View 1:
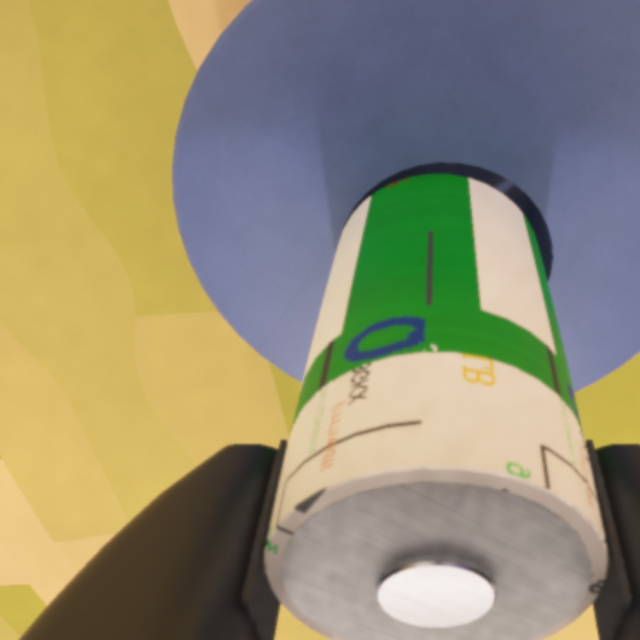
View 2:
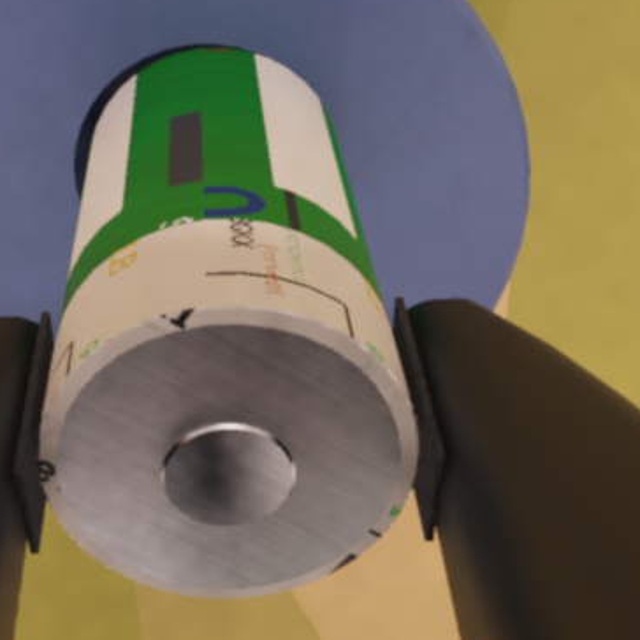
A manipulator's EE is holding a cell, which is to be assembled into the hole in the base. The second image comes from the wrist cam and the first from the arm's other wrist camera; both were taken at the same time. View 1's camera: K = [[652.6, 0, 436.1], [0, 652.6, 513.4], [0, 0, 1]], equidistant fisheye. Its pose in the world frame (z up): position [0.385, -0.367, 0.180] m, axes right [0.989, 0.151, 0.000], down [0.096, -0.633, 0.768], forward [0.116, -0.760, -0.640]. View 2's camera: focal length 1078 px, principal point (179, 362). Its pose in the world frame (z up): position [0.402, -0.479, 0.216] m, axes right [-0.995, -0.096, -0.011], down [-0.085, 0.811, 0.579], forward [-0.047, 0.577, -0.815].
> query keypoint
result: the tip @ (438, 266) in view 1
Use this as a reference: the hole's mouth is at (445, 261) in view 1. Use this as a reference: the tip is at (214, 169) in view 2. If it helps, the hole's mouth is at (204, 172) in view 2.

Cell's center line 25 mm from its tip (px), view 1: (437, 356)
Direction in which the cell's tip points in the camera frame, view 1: [0.00, -0.77, 0.63]
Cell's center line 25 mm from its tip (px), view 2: (218, 262)
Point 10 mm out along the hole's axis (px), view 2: (205, 207)
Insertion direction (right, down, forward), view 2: [0.01, -0.58, 0.82]
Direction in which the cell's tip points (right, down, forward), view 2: [0.01, -0.57, 0.82]
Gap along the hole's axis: 0.3 mm
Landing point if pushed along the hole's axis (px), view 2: (213, 168)
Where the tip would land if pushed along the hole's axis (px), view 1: (438, 265)
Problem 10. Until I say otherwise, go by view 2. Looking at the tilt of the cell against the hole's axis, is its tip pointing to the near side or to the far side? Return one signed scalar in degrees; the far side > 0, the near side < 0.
1
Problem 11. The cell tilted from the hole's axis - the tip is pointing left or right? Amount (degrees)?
0°
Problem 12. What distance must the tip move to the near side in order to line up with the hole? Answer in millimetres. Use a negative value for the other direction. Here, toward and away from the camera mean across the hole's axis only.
-0.6
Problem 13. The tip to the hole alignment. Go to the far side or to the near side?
Far side
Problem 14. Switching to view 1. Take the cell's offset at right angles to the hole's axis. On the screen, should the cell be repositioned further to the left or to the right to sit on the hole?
It should be repositioned further to the right.
